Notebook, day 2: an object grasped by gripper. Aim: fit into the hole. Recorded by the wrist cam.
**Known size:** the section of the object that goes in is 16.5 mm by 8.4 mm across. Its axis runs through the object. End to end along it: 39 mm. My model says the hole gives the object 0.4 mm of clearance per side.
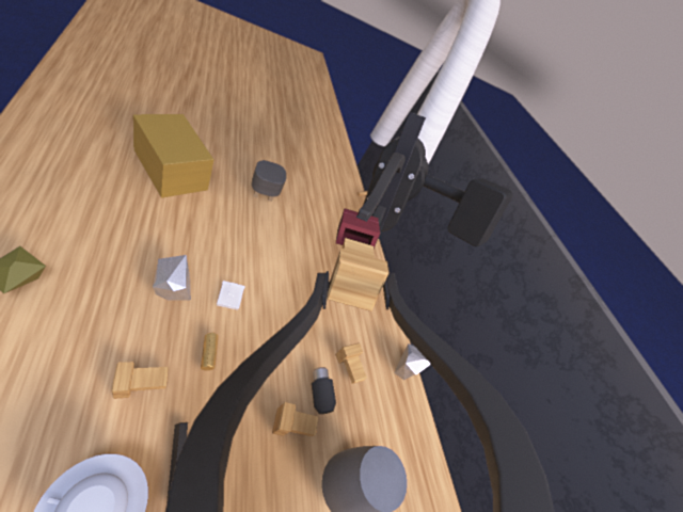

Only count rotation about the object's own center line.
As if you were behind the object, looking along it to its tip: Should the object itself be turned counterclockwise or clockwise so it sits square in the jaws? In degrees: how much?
counterclockwise, 18 degrees

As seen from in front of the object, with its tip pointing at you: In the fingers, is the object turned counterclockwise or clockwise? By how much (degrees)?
counterclockwise, 18 degrees
